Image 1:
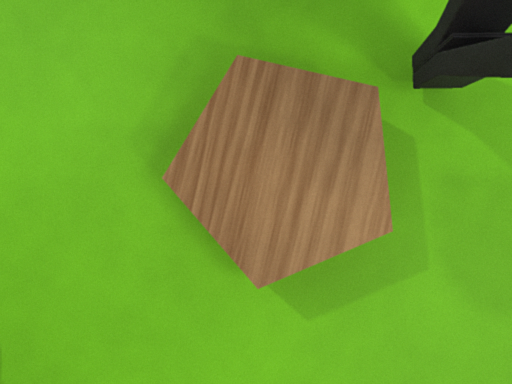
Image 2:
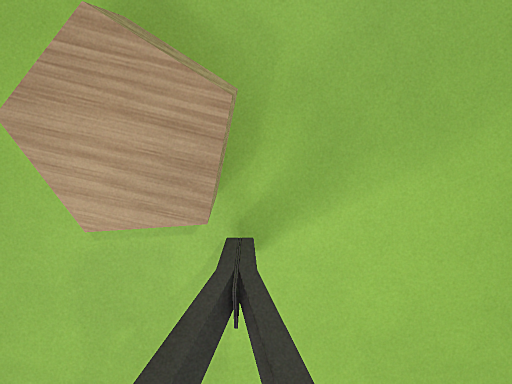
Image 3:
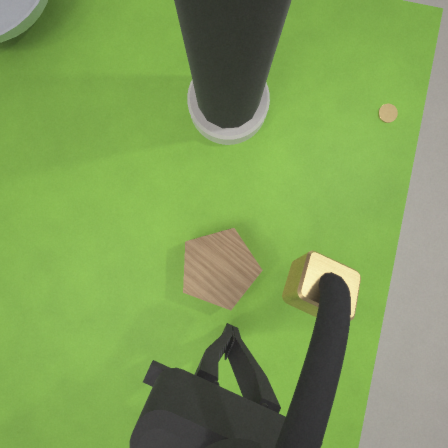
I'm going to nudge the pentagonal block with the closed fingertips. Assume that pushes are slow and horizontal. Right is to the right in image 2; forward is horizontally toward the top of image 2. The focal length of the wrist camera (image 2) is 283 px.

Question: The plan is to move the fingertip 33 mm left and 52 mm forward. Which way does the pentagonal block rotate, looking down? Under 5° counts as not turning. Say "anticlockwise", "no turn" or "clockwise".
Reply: no turn

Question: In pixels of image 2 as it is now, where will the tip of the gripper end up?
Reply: (164, 159)

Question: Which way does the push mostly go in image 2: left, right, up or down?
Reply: up
